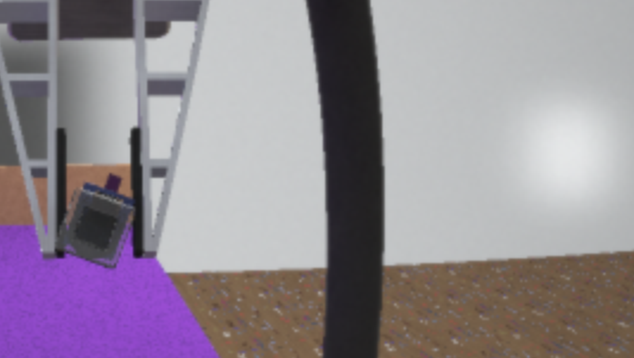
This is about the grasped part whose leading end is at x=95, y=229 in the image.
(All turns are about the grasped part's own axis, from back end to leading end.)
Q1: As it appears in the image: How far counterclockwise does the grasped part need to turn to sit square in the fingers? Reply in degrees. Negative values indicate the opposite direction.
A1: +20
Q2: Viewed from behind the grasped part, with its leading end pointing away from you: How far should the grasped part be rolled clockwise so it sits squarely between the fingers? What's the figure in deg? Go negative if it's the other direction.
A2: +20
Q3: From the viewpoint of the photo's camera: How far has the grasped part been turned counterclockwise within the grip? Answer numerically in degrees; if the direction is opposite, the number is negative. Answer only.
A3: -20
